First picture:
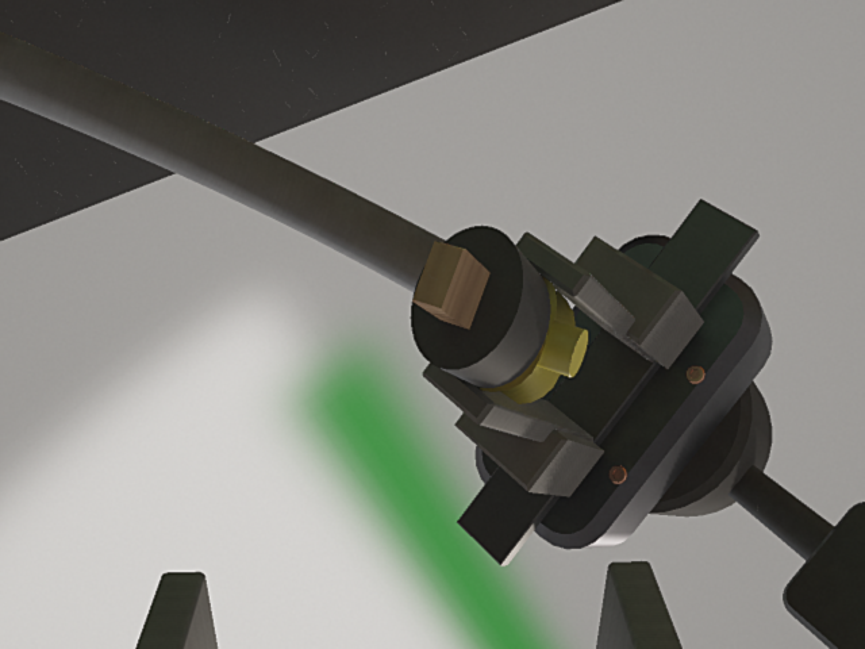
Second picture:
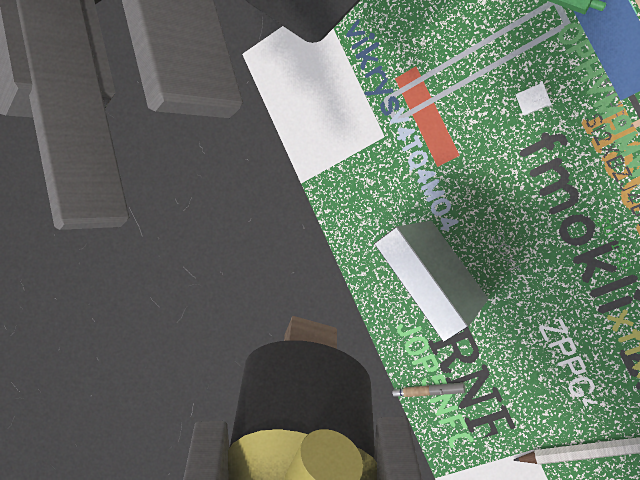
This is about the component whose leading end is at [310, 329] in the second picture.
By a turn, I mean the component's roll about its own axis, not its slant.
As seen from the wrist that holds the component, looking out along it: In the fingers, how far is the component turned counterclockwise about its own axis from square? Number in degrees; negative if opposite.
-19
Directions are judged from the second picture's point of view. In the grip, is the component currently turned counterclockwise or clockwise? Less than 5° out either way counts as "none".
clockwise
